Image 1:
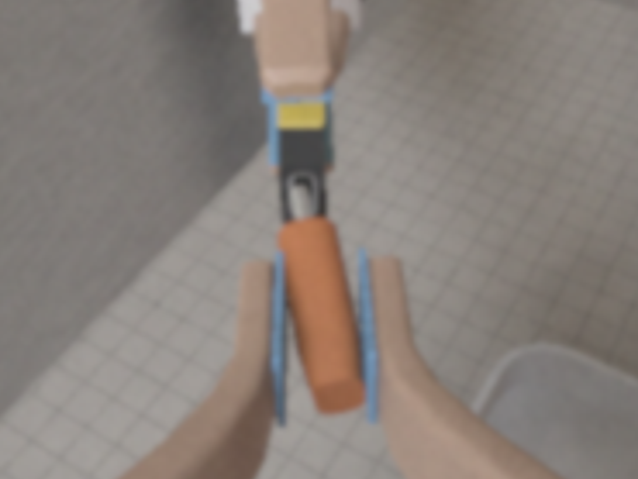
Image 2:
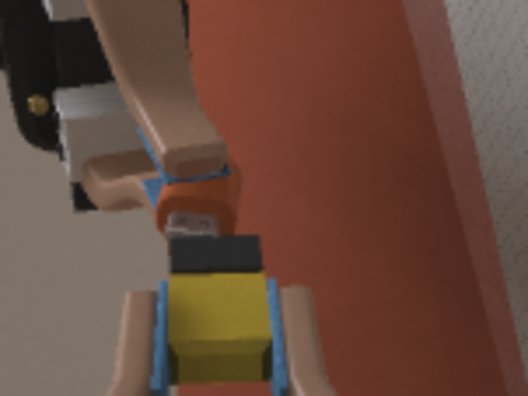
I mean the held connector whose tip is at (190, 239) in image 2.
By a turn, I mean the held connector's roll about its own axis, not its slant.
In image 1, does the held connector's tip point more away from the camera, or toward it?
Away
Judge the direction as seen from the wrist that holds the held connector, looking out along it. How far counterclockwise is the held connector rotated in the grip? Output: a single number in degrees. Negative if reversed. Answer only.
6
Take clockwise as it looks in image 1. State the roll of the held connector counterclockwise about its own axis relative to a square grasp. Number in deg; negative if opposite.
6
